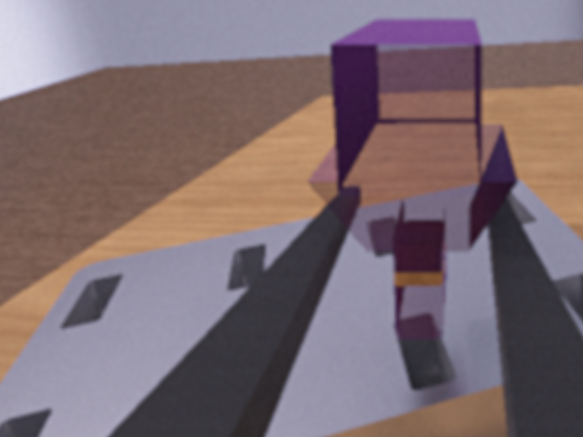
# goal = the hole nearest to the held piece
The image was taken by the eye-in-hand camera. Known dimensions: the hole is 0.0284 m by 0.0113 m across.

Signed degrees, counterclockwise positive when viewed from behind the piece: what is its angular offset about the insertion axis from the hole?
-15

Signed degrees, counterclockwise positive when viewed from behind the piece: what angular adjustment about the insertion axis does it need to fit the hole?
+15

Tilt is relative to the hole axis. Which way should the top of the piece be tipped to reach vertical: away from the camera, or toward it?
toward

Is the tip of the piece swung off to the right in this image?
No.

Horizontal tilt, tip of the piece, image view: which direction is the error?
Left

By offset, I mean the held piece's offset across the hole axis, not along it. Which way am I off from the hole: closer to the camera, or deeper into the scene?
Closer to the camera.

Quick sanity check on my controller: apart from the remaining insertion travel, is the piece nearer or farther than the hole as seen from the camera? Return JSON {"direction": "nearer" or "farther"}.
{"direction": "nearer"}

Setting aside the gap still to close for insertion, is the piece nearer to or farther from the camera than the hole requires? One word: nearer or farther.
nearer

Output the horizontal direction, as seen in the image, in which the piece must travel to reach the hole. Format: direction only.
left

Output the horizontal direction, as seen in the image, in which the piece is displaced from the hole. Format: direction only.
right
